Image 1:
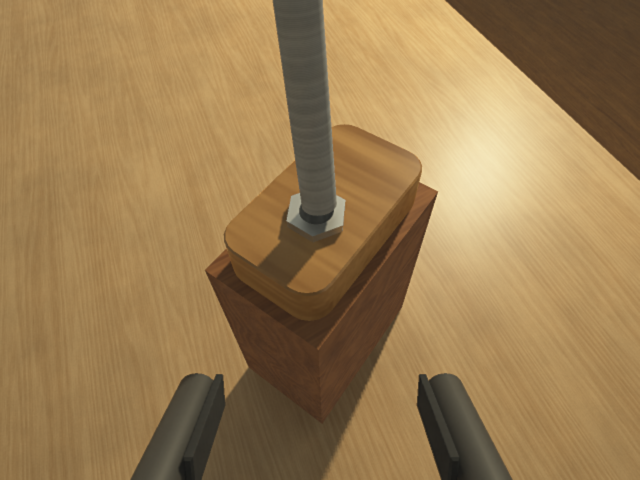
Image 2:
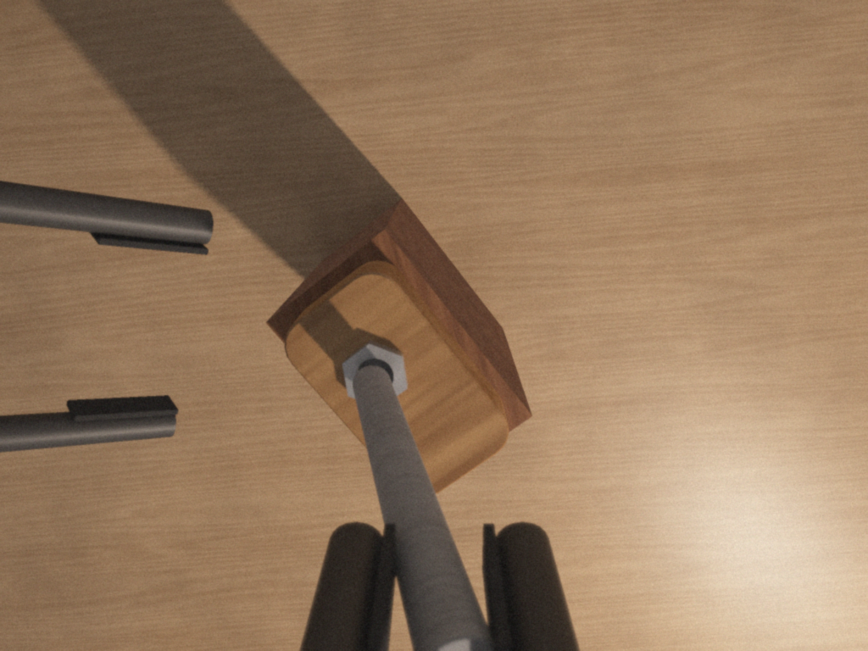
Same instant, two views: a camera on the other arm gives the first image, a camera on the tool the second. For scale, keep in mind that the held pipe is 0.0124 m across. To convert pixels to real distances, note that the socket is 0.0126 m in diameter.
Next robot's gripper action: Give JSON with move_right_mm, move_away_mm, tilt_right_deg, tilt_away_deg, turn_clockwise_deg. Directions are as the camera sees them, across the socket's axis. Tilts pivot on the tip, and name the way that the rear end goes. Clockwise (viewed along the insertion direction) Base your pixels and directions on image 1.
{"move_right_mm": -1.1, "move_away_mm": 0.5, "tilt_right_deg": 3, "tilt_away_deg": -11, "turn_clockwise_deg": 0}

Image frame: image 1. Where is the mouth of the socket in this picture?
(316, 210)

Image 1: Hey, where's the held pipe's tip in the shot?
(319, 204)

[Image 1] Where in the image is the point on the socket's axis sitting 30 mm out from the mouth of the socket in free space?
(314, 148)

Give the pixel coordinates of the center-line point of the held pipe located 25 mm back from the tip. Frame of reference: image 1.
(312, 142)

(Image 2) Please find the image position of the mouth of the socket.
(374, 376)

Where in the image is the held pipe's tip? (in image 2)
(371, 383)

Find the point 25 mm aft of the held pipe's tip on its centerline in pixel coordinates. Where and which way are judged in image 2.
(380, 413)

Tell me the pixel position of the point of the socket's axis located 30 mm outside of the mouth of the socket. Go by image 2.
(365, 413)

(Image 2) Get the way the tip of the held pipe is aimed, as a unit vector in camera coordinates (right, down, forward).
[-0.21, -0.27, 0.94]

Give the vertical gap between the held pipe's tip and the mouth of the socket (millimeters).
4.0

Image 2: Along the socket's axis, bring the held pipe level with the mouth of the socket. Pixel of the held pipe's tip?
(372, 379)

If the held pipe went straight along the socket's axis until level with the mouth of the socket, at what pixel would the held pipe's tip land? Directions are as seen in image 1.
(319, 211)

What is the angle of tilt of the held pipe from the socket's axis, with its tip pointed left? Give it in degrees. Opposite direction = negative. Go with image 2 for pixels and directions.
11.3

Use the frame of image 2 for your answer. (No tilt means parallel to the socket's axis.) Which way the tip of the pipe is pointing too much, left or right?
It points too much to the left.
